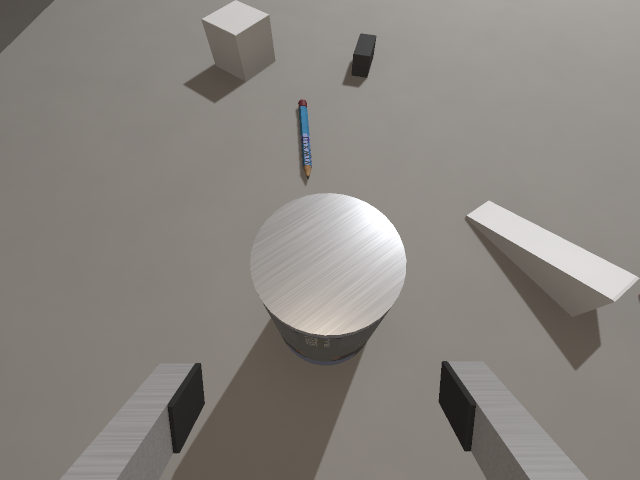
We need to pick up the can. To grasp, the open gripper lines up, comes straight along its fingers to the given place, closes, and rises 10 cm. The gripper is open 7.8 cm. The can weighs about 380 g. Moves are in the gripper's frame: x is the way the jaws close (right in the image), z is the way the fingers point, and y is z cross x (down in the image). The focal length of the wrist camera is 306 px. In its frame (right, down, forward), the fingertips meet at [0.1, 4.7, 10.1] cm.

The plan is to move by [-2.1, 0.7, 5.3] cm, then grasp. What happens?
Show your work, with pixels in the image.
Open fingertips: [202, 326] and [356, 325]
Their height above the table: 8.6 cm
Way in: a finger hits the can at [362, 329].
Answer: A finger hits the can on the way in.
